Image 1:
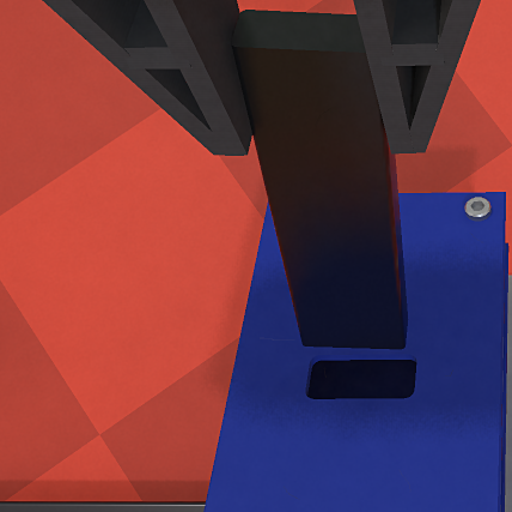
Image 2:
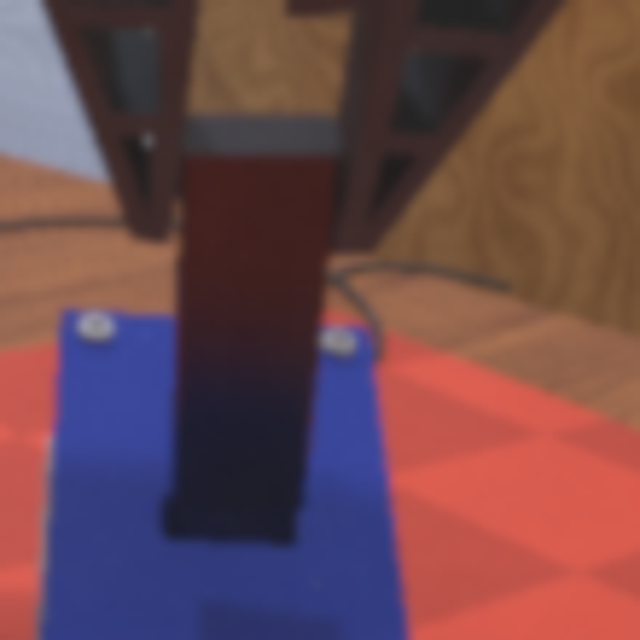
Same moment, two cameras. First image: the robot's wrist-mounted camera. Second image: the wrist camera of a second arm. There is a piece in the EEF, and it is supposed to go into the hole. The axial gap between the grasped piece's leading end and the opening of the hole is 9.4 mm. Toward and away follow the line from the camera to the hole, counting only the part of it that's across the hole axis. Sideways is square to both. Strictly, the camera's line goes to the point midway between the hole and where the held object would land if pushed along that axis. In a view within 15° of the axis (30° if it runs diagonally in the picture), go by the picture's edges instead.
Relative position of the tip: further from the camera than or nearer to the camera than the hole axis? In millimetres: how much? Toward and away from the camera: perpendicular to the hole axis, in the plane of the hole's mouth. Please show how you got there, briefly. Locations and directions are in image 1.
Image 1: tip at (355, 330), hole at (361, 376)
Image 2: tip at (237, 490), hole at (230, 518)
Let g be the gap along the axis, d the offset away from image 1's camera, and s the offset to the right in image 1
s ≈ 1.4 mm
In image 1 it looks 7.8 mm out along the axis: 0.54 g + 0.84 d - 0.01 s = 7.8
In image 2 it looks 3.9 mm out along the axis: 0.68 g - 0.64 d - 0.35 s = 3.9
Solving: g = 9.5 mm, d = 3.2 mm
=> Further, 3.2 mm
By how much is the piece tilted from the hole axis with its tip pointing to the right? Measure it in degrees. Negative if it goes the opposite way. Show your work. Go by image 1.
Tip at (355, 330)
50 mm back along its center line: (319, 98)
If it were straight, that would be at (289, 112)
The difference has a component of 33.4 px to the right
At about 7.87 px/mm, that's 33.4 / 7.87 = 4.2 mm
Its tail end leans asin(4.2 / 50) = 5° that way, so its tip points to the left
=> -5
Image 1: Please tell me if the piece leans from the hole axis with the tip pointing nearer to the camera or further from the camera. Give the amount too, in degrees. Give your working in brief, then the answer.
If it were straight, the piece would be seen about 36° from end-on
It's seen about 37° from end-on
Its tail end leans 37 - 36 = 1° further from the camera, so its tip points nearer to the camera
=> Nearer, 1°
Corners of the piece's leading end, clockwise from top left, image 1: (307, 311), (408, 315), (405, 349), (301, 346)
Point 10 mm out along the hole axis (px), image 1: (351, 345)
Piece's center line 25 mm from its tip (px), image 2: (245, 359)
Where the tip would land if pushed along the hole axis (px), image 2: (229, 537)
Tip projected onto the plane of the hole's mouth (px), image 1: (364, 359)
